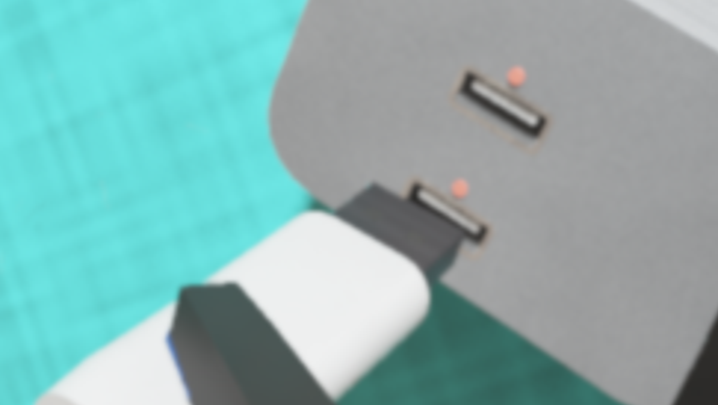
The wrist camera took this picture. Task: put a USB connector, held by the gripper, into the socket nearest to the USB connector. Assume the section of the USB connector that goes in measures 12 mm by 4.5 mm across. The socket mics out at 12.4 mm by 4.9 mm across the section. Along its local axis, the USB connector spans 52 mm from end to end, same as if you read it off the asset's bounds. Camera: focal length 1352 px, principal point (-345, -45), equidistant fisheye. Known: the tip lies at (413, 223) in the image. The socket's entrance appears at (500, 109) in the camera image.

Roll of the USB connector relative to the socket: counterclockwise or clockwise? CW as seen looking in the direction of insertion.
Counterclockwise
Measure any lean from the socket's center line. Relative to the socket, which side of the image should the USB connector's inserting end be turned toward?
Left
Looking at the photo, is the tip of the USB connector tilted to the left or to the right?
To the right.
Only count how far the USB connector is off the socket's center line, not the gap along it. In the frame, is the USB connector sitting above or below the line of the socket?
Above
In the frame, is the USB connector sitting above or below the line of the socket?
Above
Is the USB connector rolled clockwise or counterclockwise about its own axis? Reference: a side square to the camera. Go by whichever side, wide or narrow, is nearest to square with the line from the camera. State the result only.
Counterclockwise
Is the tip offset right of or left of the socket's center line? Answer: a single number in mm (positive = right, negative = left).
1
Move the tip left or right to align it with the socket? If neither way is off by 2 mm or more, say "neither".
neither
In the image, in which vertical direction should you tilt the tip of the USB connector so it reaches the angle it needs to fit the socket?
Up
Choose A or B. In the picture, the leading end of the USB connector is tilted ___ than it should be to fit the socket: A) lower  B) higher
A
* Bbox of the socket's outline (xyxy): [453, 69, 548, 149]
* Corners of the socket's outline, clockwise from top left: (467, 69), (548, 118), (532, 149), (453, 100)
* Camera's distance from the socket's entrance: 17.8 cm
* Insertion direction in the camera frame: [0.77, -0.30, 0.56]
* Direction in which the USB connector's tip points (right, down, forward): [0.83, -0.23, 0.50]
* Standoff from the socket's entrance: 35 mm
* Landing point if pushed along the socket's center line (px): (513, 96)
